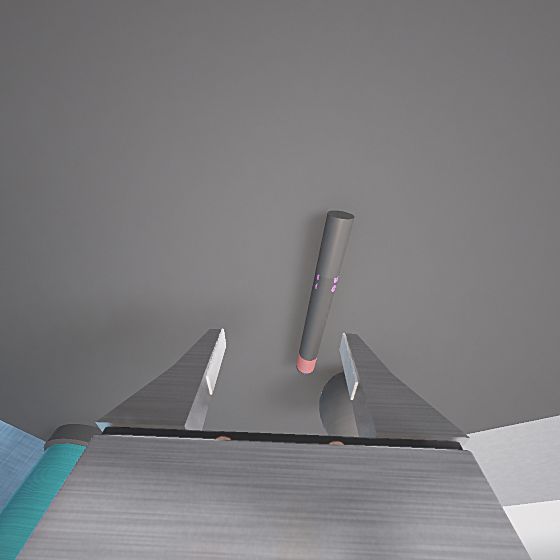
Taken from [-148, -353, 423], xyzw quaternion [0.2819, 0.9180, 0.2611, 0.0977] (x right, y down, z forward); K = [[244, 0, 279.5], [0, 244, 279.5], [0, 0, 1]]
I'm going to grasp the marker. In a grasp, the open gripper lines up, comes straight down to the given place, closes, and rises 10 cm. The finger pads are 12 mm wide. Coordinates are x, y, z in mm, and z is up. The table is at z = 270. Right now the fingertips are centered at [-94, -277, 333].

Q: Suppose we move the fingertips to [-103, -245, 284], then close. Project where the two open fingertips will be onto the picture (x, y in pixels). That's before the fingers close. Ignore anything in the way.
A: [278, 310] and [360, 313]

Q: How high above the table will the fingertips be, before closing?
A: 14 mm

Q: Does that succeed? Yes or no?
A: No
